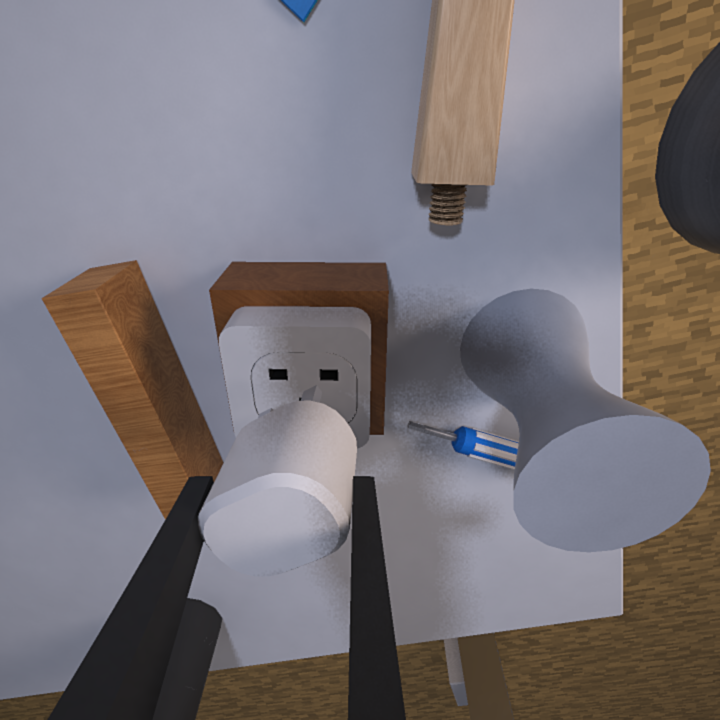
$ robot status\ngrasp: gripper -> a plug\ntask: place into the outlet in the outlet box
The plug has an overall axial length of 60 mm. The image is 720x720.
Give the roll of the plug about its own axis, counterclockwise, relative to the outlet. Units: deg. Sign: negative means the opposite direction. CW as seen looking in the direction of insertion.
31
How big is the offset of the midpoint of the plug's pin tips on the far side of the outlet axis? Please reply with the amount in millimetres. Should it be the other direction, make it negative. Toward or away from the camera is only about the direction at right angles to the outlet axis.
1
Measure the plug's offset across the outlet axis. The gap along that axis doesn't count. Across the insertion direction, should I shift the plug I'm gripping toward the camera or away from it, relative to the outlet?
I should shift it toward the camera.
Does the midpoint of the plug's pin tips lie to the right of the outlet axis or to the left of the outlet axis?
right
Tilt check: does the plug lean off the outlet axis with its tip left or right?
right
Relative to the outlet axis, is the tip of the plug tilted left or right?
right
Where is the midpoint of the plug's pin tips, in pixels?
(303, 419)
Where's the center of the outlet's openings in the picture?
(304, 392)
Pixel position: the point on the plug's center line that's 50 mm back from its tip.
(277, 509)
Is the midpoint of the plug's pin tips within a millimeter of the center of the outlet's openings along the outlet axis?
no
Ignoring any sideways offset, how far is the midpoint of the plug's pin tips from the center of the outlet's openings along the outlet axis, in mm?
18 mm
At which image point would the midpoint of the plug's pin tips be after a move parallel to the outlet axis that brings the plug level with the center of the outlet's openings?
(308, 395)
